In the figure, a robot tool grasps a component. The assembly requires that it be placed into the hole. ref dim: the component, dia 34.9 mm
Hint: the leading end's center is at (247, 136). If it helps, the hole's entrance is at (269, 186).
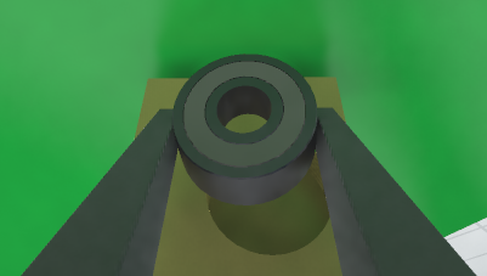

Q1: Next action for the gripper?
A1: Swing the component's back end 4° right and 4° to the far side, pivoting on its leading end. Shift the component 6 mm right and 2 mm to the near side. Then slide it straight in.
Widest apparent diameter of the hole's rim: 129 px
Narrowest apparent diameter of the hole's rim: 121 px
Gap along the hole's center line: 19 mm
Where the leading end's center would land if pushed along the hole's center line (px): (247, 177)
